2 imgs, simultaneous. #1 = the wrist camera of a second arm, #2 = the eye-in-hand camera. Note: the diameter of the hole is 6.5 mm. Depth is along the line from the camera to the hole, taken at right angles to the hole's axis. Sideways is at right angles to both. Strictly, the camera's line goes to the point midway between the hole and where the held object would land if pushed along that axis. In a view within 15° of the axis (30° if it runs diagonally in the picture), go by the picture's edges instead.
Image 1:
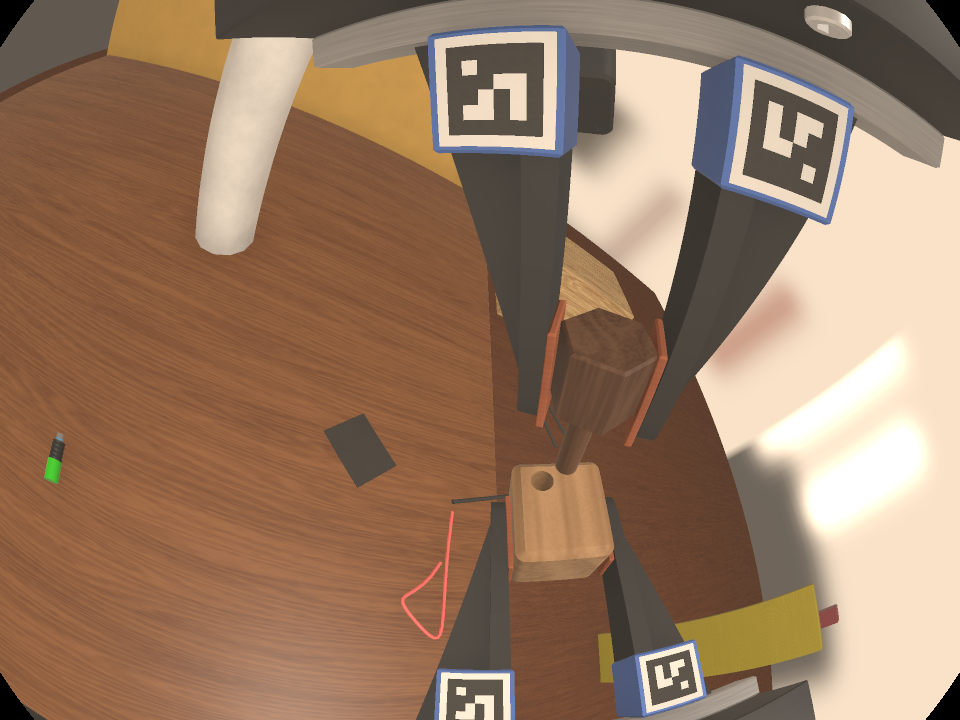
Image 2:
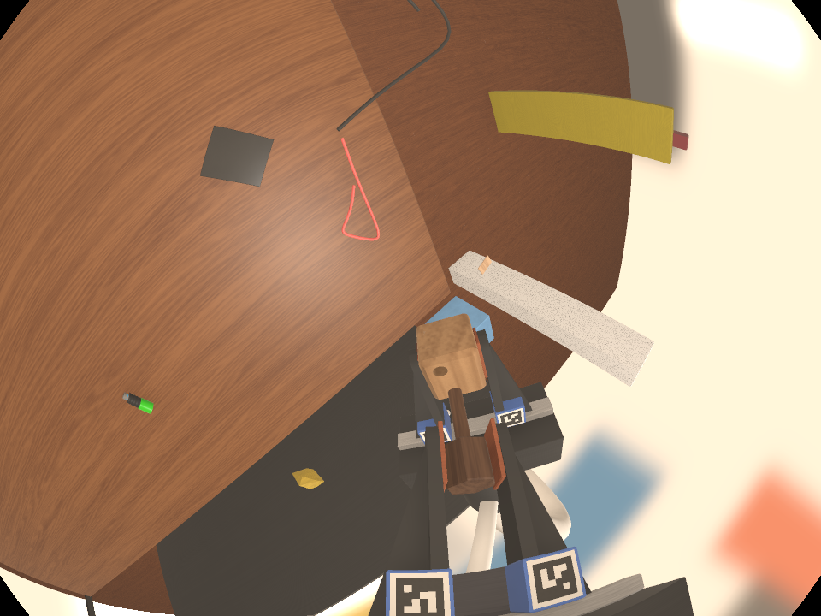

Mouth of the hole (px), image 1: [542, 480]
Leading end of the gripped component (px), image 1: [566, 465]
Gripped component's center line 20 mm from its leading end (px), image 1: [584, 415]
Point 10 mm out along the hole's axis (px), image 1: [547, 461]
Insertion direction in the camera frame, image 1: [0.01, 0.75, 0.66]
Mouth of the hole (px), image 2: [440, 371]
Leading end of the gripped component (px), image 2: [454, 391]
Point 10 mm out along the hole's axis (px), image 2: [442, 389]
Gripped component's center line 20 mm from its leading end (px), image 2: [462, 434]
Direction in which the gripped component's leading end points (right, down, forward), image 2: [-0.06, -0.62, 0.78]
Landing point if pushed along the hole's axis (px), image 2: [451, 371]
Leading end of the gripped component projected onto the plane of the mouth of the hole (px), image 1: [558, 486]

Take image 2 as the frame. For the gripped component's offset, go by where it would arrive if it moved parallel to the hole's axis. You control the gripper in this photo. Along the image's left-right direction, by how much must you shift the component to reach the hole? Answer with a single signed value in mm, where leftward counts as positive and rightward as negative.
+4.7 mm

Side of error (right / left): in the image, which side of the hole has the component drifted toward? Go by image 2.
Right

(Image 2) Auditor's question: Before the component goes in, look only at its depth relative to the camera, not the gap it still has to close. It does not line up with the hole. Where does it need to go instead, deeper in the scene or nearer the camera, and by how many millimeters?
Nearer the camera, 1.3 mm

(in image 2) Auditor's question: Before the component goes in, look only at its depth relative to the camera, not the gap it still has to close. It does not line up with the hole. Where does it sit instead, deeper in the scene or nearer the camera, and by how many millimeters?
Deeper in the scene, 1.3 mm

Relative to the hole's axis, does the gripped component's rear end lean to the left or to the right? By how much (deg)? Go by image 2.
1° right

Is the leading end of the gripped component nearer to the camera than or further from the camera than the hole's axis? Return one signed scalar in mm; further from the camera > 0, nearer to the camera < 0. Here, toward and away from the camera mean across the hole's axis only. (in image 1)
-0.2
